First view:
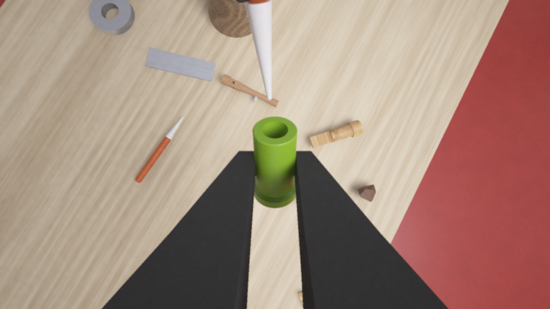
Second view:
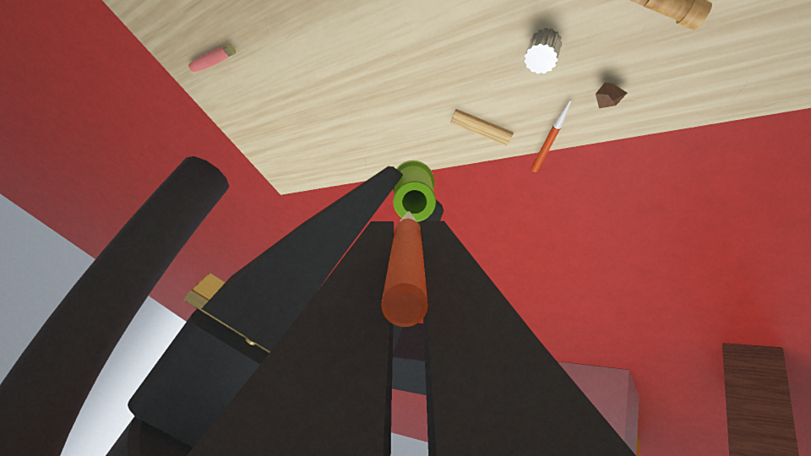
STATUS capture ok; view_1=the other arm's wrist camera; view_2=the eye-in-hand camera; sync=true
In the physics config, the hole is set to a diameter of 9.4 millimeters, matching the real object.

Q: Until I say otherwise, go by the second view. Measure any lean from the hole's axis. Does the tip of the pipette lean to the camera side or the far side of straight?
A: It leans to the far side, by 7°.
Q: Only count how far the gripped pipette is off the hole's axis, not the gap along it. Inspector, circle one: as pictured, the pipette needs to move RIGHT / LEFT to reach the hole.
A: Right
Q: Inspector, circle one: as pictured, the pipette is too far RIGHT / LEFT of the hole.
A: Left
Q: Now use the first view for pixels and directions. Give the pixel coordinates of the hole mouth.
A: [275, 129]
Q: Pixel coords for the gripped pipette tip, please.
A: [269, 98]
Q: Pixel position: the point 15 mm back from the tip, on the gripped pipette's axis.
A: [263, 52]
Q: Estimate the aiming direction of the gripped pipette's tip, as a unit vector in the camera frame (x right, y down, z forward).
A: [0.09, 0.76, 0.64]
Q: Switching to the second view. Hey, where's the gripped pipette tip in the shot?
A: [408, 213]
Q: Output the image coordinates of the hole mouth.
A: [414, 202]
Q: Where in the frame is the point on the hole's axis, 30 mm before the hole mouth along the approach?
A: [416, 228]
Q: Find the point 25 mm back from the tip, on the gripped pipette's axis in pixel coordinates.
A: [408, 228]
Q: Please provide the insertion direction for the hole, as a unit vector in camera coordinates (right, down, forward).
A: [0.00, -0.33, 0.94]
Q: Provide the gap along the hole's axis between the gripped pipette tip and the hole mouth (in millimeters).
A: 14.3
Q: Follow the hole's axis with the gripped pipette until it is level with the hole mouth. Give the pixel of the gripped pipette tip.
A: [408, 202]
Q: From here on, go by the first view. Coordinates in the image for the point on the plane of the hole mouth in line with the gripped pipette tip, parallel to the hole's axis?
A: [269, 132]
